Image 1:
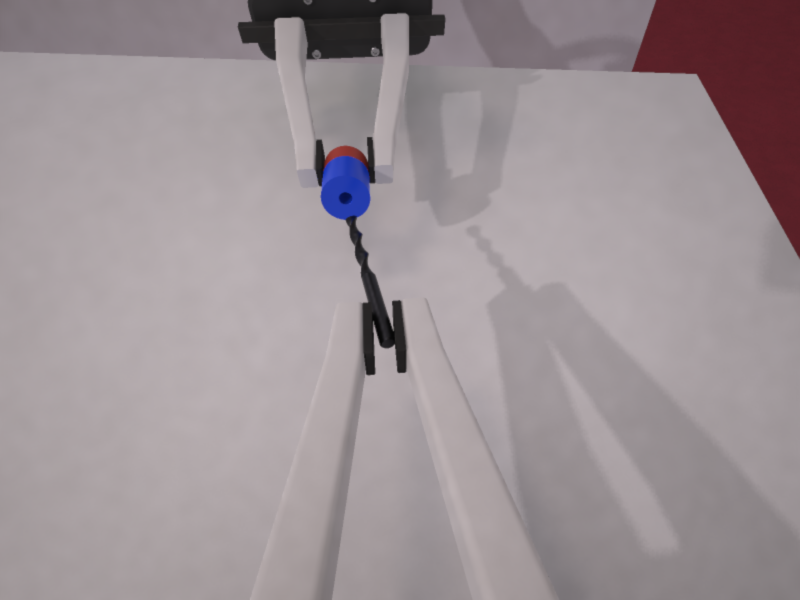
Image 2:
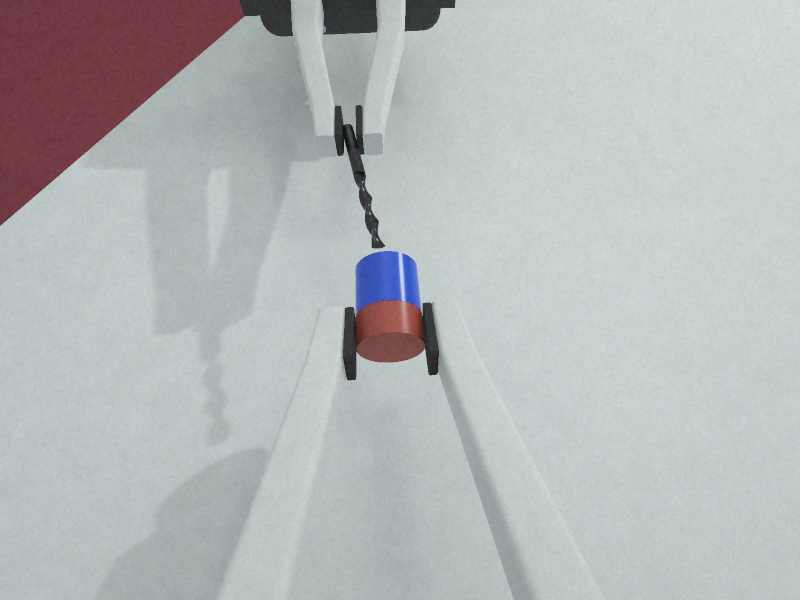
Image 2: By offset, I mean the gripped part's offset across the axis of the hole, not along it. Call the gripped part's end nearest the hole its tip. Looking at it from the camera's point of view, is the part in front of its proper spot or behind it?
behind
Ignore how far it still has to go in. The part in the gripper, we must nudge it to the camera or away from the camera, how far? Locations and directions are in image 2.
To the camera, 1.9 mm.
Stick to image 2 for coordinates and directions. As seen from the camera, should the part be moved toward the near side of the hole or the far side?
near
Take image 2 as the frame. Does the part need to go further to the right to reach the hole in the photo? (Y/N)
Y
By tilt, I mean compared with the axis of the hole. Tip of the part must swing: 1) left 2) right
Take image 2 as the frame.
1
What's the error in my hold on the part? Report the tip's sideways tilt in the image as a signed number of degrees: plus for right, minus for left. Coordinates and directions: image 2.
9°
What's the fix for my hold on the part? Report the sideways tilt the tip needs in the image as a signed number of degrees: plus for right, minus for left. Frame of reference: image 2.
-9°
